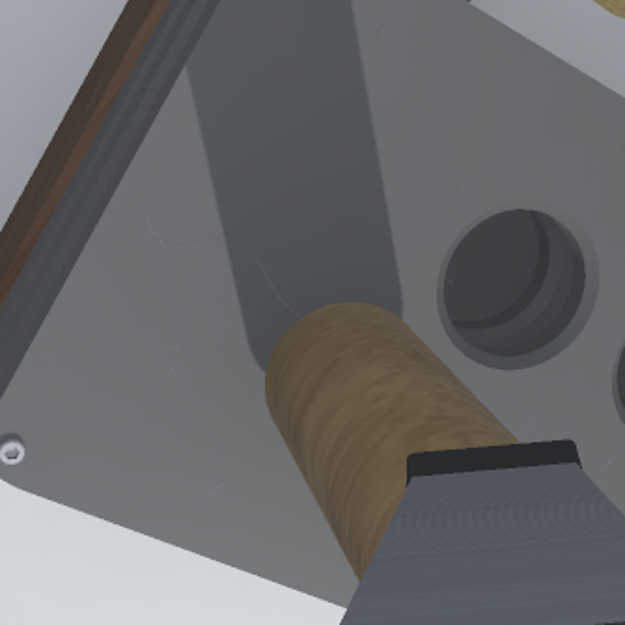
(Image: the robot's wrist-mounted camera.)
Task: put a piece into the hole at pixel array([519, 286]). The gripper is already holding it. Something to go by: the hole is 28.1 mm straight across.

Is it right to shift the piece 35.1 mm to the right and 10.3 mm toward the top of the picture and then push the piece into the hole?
No. Tilt the piece's back end 2 deg to the right, pivoting on its leading end. Then make that move, and push it straight in.
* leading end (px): (346, 380)
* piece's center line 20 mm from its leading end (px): (374, 419)
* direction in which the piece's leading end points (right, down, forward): [-0.36, -0.20, 0.91]
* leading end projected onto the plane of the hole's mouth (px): (333, 365)
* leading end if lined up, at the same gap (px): (537, 298)
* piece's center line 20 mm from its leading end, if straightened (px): (379, 420)
